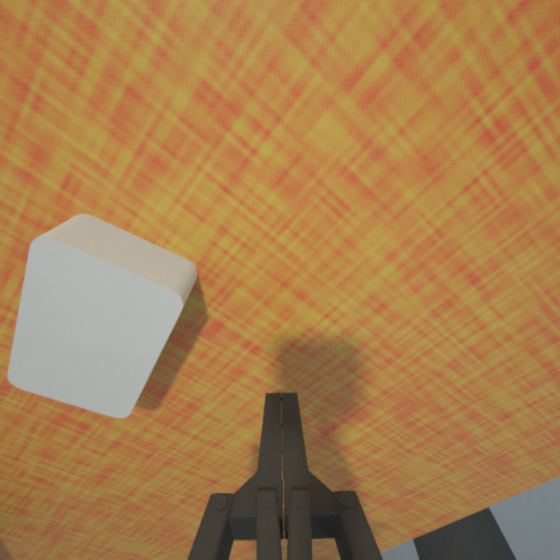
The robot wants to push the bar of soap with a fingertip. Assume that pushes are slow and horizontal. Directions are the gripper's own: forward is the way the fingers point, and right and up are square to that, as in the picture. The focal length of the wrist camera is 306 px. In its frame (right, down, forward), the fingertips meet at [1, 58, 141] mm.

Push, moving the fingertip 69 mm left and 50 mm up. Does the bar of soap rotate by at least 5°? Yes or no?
Yes

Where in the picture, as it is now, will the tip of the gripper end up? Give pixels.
[98, 320]

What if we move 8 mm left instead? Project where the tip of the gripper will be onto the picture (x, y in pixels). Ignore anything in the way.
[263, 405]
